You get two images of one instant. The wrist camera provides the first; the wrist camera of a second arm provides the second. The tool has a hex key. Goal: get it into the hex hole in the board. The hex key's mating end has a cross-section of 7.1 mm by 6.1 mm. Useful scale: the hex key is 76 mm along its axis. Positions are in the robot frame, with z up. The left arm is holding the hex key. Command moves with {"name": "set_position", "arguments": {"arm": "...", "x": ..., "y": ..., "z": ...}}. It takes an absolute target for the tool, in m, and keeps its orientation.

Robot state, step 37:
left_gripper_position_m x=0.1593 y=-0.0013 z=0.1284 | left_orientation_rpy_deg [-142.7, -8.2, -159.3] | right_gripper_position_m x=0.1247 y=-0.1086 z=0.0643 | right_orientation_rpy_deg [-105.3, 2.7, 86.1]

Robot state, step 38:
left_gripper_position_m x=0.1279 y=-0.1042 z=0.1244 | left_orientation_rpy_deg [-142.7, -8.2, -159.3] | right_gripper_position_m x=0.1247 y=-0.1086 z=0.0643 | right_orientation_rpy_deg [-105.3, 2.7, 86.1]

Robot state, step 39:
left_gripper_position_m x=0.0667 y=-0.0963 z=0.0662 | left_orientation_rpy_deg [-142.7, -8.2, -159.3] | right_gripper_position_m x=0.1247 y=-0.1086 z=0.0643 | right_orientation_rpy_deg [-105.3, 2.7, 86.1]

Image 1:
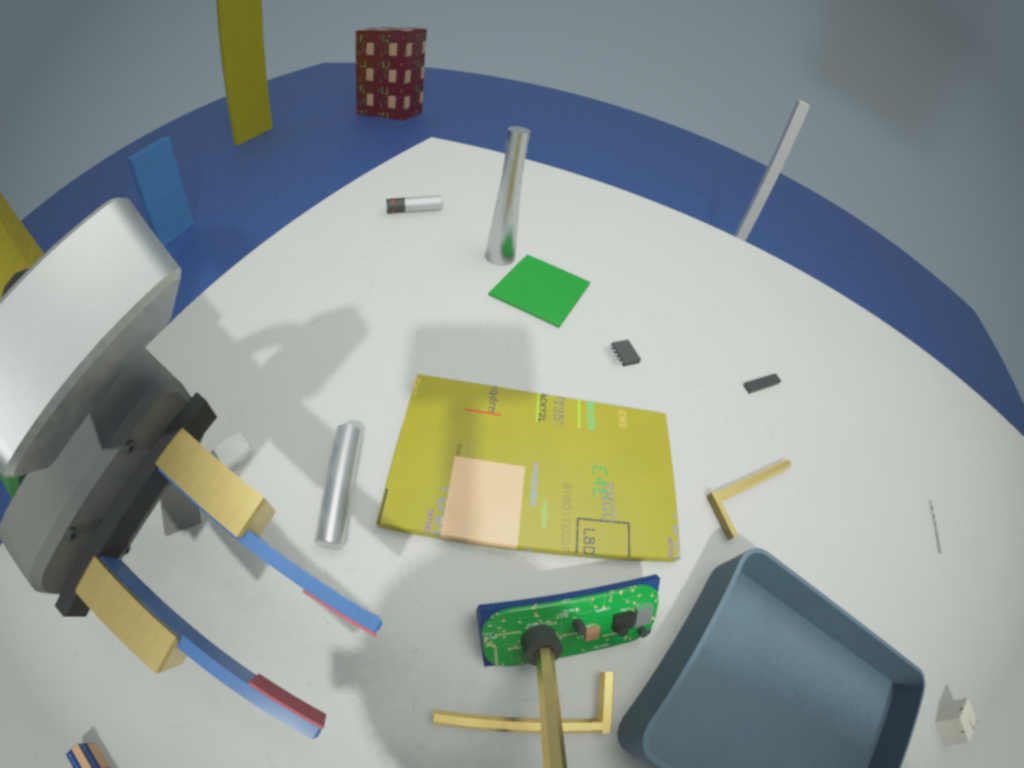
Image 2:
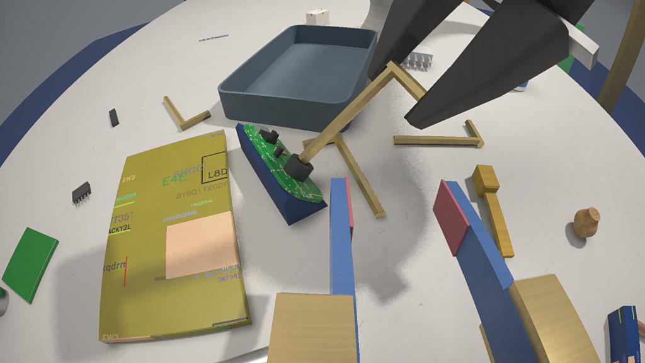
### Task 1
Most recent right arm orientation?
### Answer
[-105.3, 2.7, 86.1]
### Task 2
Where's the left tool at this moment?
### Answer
x=0.0667 y=-0.0963 z=0.0662
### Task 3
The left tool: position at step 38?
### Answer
x=0.1279 y=-0.1042 z=0.1244
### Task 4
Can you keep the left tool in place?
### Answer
{"name": "set_position", "arguments": {"arm": "left", "x": 0.0667, "y": -0.0963, "z": 0.0662}}
